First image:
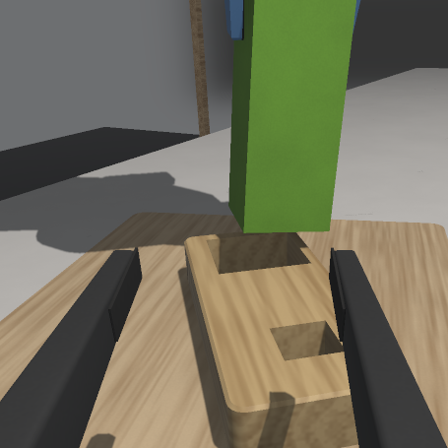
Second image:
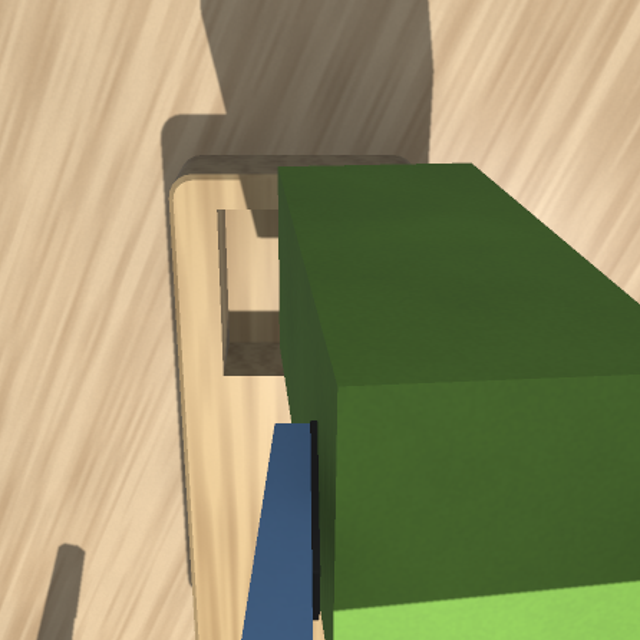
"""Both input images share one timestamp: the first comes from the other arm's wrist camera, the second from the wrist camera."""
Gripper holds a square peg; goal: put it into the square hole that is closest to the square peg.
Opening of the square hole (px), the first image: [255, 251]
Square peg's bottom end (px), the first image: [276, 218]
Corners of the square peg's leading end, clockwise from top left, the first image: [228, 206], [304, 205], [329, 231], [243, 233]
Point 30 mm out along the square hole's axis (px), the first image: [253, 190]
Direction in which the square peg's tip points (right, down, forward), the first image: [-0.07, 0.91, 0.42]
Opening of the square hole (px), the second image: [309, 295]
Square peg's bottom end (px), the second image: [372, 257]
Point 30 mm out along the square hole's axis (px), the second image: [310, 348]
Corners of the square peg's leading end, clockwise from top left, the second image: [277, 166], [471, 162], [458, 340], [279, 346]
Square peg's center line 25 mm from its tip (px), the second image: [393, 299]
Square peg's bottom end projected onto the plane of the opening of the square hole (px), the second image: [369, 242]
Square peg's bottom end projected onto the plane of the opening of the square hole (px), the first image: [276, 238]
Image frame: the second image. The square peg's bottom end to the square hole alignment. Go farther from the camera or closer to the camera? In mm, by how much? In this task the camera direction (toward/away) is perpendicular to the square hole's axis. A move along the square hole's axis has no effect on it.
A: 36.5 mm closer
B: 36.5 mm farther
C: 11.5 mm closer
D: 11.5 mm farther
D
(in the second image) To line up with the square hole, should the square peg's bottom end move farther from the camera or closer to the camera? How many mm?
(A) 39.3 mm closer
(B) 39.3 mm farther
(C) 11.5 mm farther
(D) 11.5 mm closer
C
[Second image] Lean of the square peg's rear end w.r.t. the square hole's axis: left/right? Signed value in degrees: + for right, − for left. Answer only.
5
